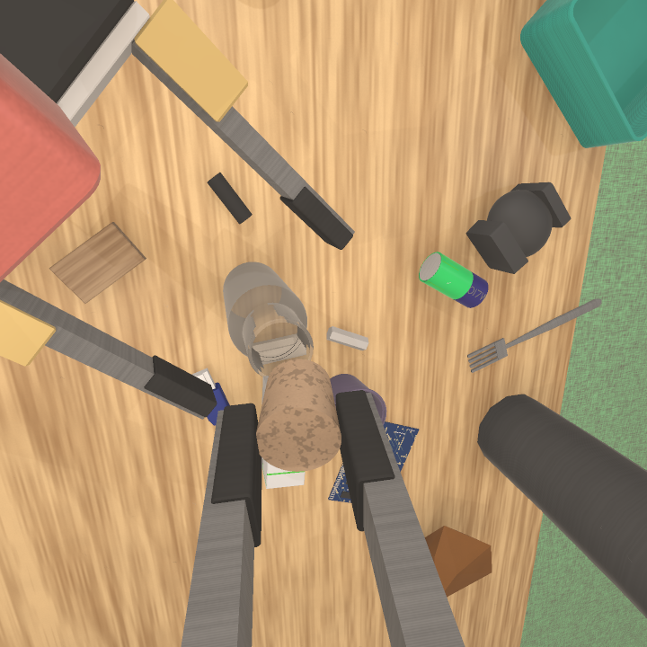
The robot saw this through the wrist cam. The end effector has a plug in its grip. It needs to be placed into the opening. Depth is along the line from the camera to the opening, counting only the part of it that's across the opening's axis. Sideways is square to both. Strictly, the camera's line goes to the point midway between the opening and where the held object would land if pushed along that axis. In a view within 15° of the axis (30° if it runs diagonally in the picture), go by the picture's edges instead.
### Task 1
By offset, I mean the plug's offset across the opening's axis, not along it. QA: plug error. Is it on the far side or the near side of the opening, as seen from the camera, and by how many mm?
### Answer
Far side, 3.9 mm
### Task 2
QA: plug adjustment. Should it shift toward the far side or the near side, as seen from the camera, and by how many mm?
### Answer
Near side, 3.9 mm
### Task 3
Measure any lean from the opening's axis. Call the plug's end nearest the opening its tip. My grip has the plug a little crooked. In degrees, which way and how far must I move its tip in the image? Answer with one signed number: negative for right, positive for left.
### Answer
15°
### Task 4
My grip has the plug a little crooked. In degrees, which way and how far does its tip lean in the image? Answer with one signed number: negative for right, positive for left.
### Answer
-15°
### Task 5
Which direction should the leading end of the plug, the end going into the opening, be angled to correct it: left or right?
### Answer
left
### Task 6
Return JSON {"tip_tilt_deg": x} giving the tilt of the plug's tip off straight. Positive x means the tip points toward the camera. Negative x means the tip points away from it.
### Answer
{"tip_tilt_deg": 6}
